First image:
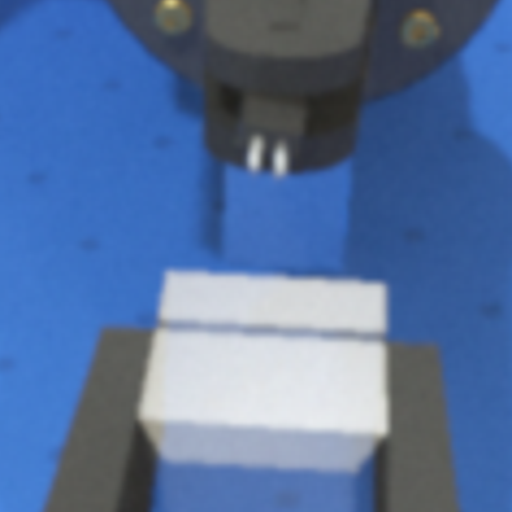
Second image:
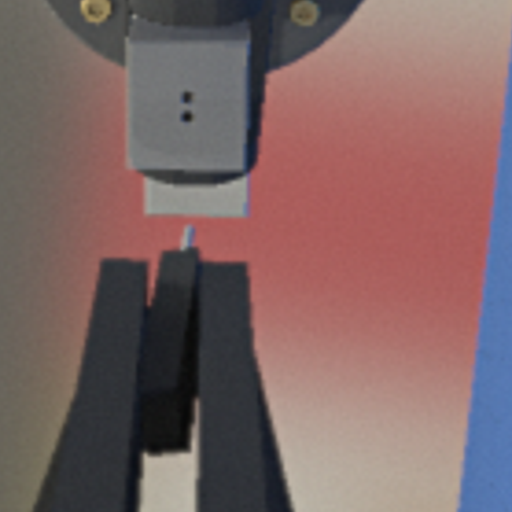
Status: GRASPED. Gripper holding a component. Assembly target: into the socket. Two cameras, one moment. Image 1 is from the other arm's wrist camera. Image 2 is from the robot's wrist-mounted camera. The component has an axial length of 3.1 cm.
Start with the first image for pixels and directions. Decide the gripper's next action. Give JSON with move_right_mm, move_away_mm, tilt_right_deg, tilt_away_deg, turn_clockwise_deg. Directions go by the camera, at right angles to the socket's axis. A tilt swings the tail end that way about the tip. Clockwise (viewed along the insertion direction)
{"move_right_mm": 2.1, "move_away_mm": -1.3, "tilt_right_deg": 0, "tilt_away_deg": 3, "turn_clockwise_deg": 12}
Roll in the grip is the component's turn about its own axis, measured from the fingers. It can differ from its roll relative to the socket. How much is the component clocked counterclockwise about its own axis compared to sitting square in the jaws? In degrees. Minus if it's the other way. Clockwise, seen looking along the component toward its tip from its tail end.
12
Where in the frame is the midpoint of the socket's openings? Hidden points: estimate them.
(272,357)
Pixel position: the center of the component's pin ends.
(266,175)
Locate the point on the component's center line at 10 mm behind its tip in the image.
(271,128)
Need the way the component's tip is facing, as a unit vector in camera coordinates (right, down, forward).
[-0.04, 0.41, -0.91]
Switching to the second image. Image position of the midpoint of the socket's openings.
(187,107)
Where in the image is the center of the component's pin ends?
(192,241)
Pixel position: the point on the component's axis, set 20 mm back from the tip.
(173,350)
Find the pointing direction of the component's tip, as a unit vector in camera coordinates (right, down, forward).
[0.10, -0.34, 0.94]
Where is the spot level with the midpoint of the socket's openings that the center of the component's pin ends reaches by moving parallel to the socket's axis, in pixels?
(198,90)
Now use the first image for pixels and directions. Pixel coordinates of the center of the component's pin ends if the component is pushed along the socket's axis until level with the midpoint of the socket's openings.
(244,368)
